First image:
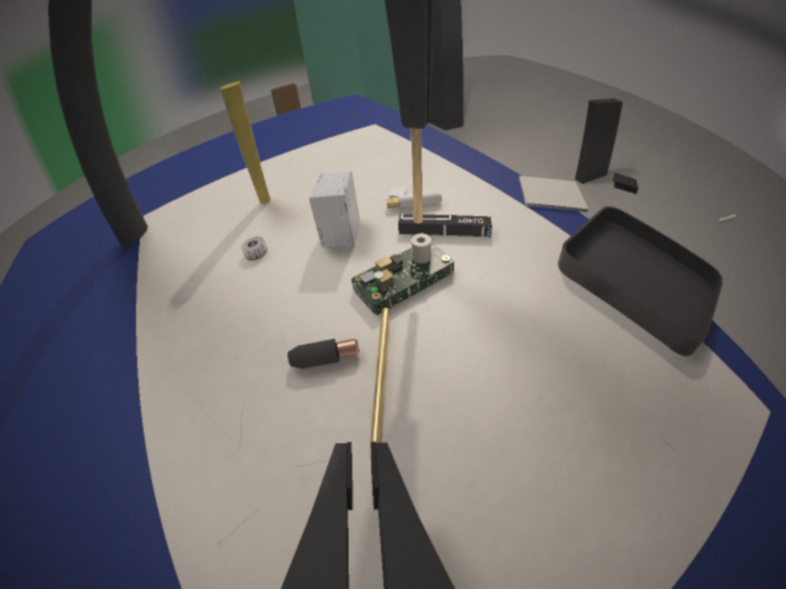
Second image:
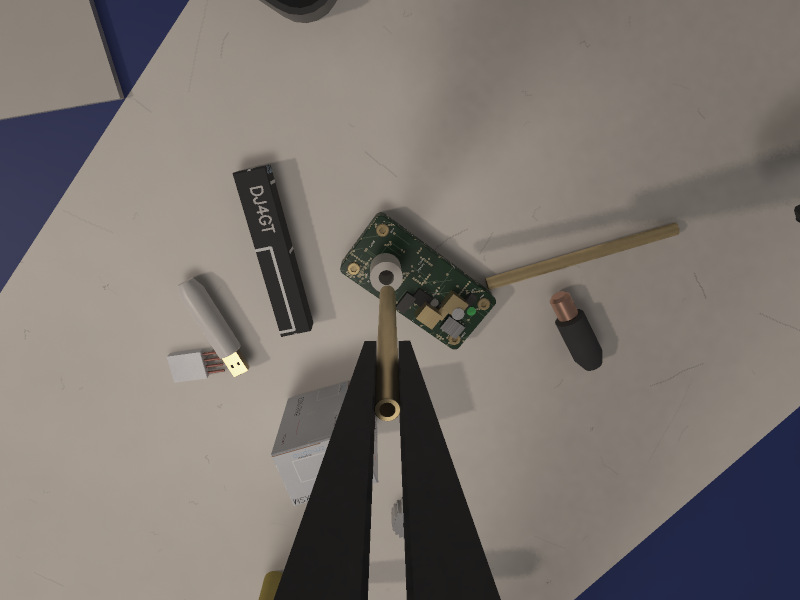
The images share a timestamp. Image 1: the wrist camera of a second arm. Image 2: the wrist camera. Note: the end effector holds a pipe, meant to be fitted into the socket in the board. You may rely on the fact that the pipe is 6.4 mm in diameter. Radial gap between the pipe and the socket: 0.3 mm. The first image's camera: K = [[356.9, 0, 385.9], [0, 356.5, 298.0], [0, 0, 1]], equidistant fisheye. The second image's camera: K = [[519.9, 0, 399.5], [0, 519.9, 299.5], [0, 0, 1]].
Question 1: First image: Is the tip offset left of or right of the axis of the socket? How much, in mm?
Left, 1.5 mm
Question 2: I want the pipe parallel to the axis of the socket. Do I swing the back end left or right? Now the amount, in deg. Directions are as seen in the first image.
Left, 1.5 degrees
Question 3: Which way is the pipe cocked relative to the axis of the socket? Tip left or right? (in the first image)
Left
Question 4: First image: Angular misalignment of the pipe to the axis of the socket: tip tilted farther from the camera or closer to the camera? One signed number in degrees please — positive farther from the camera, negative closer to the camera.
-1.3
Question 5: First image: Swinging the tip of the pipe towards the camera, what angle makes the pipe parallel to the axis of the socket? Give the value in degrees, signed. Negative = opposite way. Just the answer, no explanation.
-1.3
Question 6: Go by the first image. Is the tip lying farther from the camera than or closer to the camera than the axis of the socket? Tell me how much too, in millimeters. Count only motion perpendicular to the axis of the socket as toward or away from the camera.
Farther, 0.5 mm
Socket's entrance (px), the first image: [421, 239]
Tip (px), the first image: [418, 220]
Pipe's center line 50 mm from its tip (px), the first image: [416, 154]
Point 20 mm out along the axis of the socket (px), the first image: [420, 217]
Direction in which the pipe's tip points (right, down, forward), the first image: [0.07, 0.70, 0.71]
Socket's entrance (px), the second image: [386, 277]
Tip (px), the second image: [387, 292]
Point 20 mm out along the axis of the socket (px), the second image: [387, 291]
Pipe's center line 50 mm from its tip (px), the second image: [387, 337]
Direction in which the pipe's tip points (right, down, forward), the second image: [-0.02, -0.30, 0.95]
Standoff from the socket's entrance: 16.8 mm
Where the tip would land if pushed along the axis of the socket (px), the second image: [386, 281]
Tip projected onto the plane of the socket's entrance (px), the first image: [419, 239]
